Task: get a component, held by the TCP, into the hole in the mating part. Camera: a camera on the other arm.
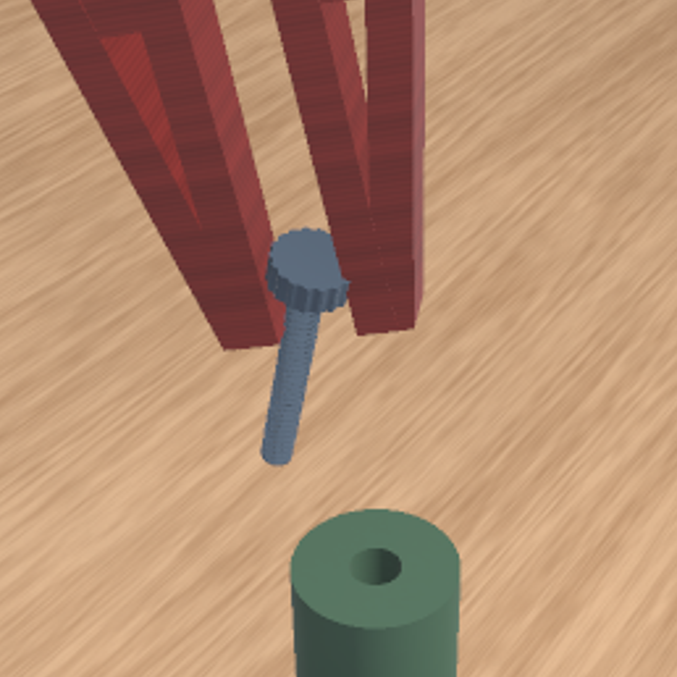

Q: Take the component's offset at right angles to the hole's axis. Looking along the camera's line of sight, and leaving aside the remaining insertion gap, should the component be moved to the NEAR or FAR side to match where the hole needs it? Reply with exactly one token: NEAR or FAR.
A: NEAR

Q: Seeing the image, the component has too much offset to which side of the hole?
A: The left

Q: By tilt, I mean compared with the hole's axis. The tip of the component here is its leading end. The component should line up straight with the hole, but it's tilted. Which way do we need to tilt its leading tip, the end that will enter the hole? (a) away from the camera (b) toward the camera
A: b

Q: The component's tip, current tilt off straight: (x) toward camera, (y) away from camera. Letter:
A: y

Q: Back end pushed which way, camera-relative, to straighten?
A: Away from the camera.

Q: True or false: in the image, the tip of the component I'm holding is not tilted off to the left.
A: False
